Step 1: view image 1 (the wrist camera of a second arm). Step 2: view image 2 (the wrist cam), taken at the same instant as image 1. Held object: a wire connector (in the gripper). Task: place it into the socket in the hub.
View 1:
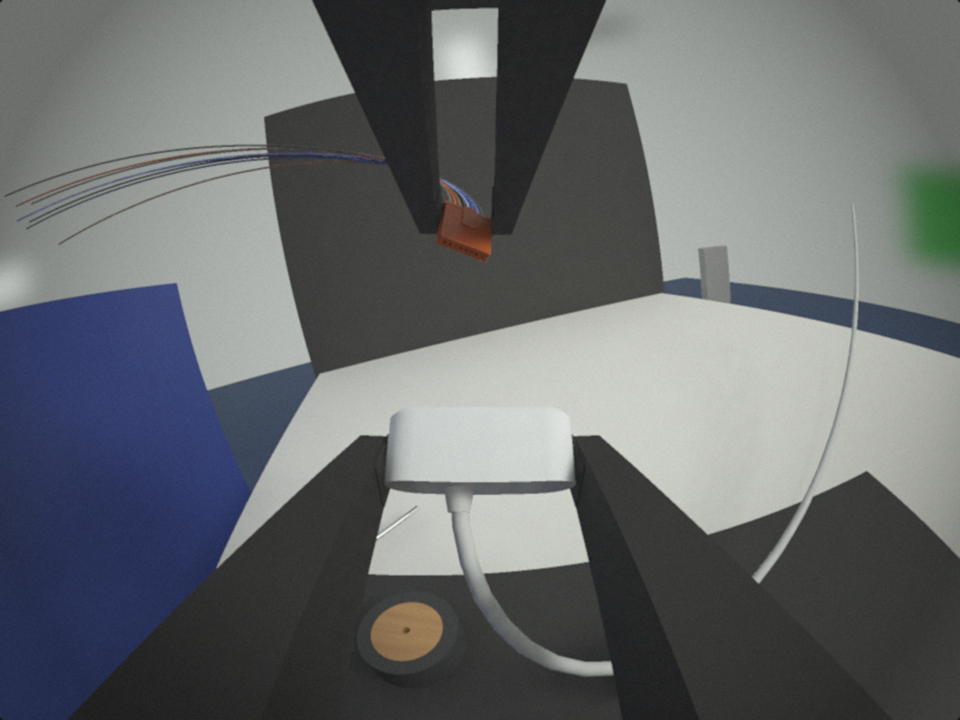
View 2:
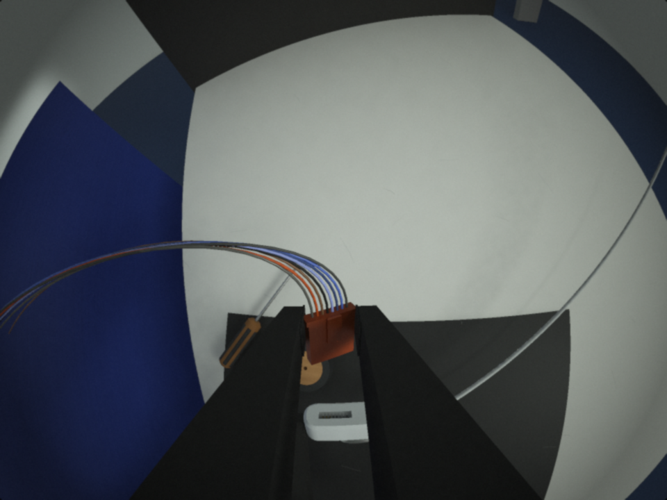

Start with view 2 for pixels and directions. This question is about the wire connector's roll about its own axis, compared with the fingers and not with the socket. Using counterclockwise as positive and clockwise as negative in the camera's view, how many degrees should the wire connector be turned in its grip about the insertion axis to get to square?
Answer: -27°
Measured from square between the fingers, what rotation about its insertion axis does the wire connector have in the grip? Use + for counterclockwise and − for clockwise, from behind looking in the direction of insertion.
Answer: 27°
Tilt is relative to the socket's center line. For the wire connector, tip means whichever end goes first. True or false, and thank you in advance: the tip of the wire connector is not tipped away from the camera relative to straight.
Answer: True
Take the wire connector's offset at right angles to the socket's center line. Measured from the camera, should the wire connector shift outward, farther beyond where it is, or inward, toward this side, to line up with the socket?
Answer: Outward
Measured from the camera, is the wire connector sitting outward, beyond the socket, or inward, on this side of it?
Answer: Inward
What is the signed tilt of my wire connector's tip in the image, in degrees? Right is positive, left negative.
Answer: -2°
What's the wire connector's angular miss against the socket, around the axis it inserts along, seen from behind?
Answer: 27 degrees counterclockwise
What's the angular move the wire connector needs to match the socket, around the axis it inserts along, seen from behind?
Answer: 27 degrees clockwise
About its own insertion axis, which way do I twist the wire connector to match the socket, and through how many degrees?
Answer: Clockwise, through 27 degrees.
